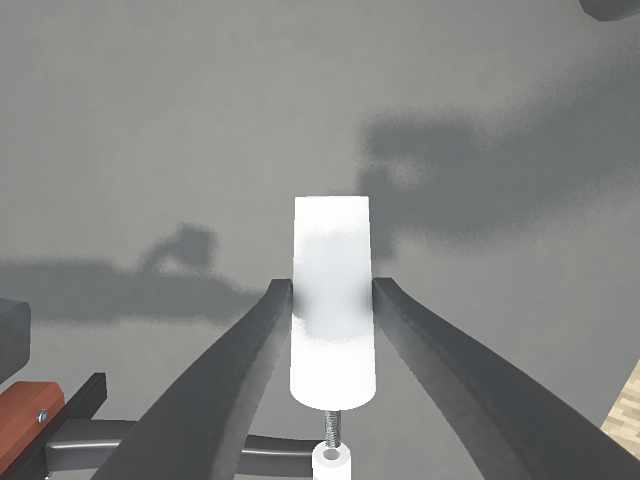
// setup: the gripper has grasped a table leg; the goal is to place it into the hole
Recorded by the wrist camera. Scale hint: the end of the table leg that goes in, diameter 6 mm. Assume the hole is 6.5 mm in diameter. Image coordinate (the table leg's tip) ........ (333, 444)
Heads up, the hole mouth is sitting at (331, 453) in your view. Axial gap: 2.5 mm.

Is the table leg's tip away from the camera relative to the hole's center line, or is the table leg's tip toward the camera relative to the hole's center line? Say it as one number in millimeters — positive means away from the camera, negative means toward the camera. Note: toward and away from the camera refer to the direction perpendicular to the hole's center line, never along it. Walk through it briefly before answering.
Tip at (333, 444), hole at (331, 453)
Gap along the axis ≈ 2.5 mm
Pushed straight in, it lands at (333, 449)
Its miss has a component of 3.6 px away from the camera
Scale that way ≈ 2.06 px/mm
Offset = 3.6 / 2.06 = 1.7 mm
So: 1.7
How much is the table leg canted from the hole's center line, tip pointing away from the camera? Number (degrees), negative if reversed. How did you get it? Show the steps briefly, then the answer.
If it were straight, the table leg would be seen about 49° from end-on
It's seen about 54° from end-on
Its back end leans 54 - 49 = 5° away from the camera, so its tip points toward the camera
So: -5
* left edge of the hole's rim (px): (322, 453)
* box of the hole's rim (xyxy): [322, 446, 340, 460]
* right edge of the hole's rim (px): (340, 453)
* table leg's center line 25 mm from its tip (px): (332, 381)
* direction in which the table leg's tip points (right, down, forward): [0.01, 0.99, 0.13]
